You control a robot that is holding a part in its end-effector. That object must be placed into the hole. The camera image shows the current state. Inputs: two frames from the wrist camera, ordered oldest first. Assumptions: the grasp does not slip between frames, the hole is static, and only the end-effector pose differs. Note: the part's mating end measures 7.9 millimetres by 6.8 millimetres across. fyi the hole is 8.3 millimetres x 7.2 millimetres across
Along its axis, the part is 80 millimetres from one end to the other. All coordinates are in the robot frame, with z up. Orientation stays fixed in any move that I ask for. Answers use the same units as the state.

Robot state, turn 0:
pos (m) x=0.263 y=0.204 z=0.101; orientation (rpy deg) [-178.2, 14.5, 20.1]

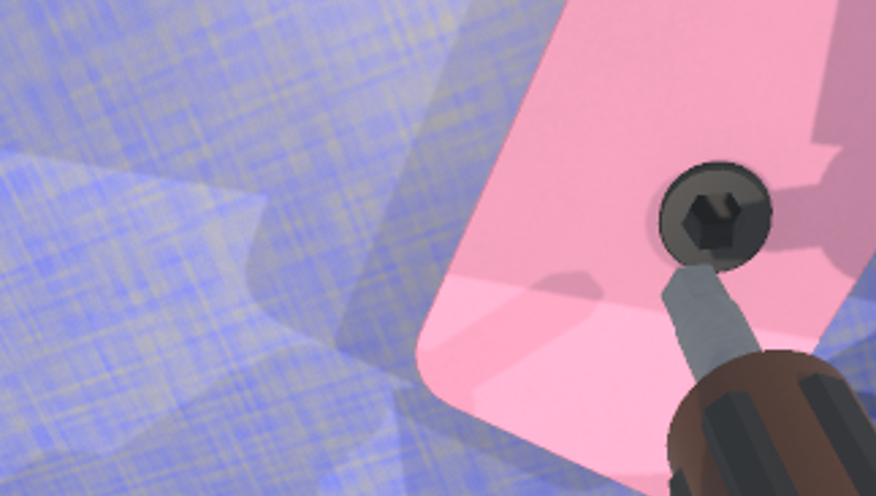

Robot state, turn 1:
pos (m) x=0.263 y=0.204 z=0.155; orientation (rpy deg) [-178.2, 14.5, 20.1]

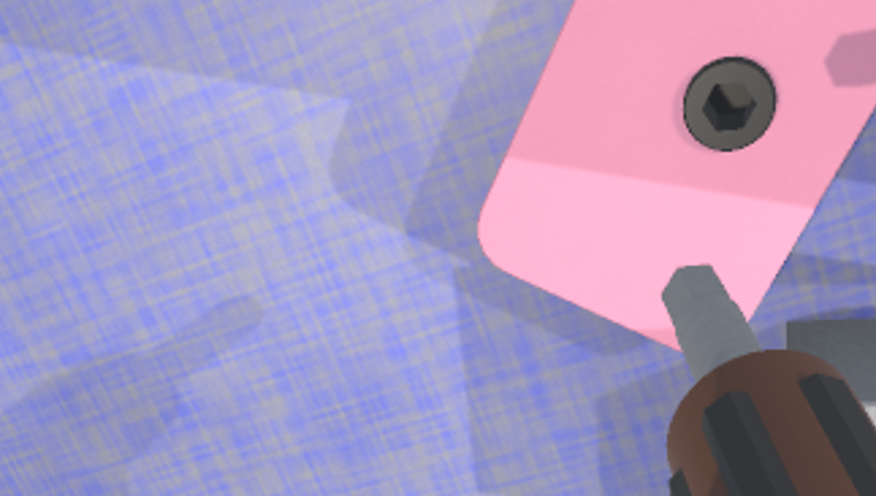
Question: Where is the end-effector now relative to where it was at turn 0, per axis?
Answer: x=0.000 y=0.000 z=0.054
